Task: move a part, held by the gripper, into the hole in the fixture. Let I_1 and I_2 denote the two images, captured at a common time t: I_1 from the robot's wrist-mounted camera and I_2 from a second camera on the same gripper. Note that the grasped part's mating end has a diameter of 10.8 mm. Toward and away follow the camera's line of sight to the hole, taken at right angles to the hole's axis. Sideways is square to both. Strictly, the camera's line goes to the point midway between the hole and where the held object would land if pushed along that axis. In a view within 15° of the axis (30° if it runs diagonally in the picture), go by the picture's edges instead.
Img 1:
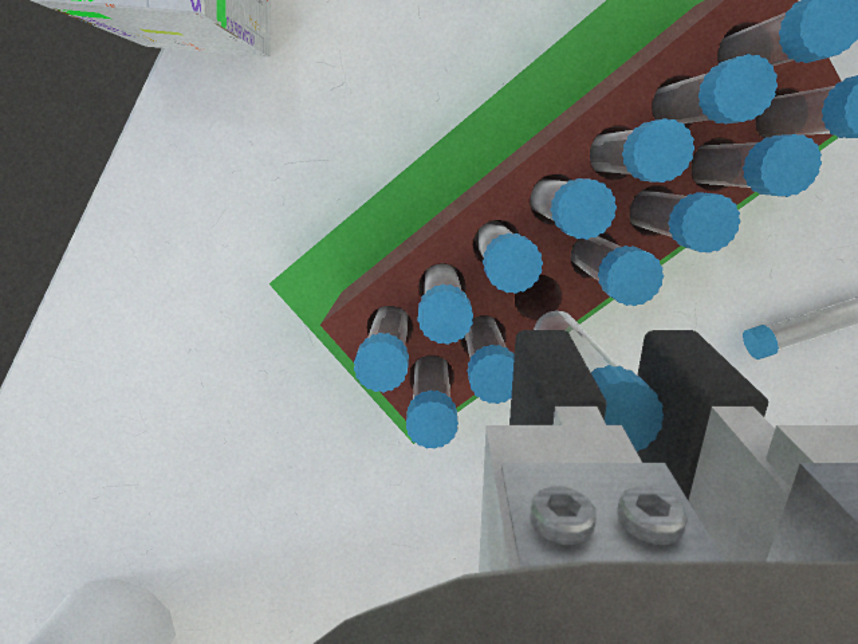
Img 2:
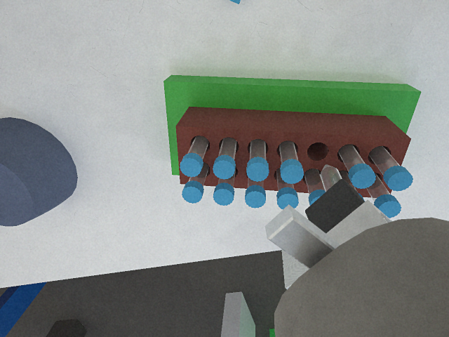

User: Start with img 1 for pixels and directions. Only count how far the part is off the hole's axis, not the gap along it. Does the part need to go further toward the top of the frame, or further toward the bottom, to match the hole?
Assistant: Further toward the top

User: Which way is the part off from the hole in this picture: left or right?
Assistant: left

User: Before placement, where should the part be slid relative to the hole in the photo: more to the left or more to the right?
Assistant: It should be slid more to the right.

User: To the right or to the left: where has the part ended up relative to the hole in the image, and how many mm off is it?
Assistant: To the left, 1.3 mm
